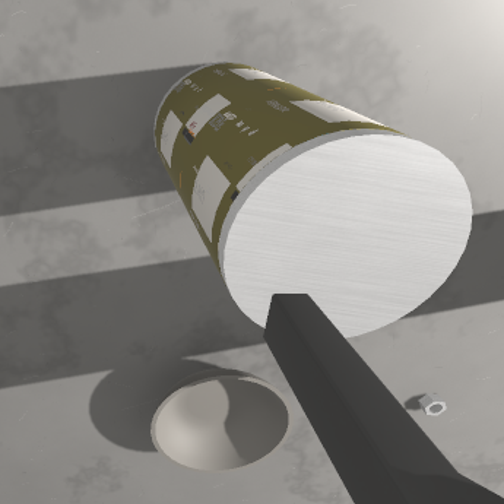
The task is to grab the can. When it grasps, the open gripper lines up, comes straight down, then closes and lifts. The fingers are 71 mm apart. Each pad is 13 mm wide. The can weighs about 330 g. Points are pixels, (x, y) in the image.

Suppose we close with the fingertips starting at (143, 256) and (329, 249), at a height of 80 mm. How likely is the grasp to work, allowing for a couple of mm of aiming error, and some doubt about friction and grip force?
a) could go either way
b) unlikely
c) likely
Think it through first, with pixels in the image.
Way in: a finger hits the can at (404, 304).
Answer: b
